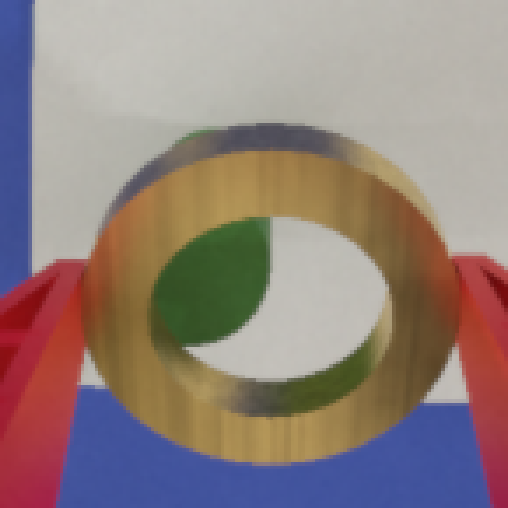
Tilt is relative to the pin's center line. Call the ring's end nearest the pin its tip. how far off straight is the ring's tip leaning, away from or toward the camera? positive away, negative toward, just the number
-16.6°
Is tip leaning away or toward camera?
toward
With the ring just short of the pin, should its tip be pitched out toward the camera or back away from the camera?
Back away from the camera
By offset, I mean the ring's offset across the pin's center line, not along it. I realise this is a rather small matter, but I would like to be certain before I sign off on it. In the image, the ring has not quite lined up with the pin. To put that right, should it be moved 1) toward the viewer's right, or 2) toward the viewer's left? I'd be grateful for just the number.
2
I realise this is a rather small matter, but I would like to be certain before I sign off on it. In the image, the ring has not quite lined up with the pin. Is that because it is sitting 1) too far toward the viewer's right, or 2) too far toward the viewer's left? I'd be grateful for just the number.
1
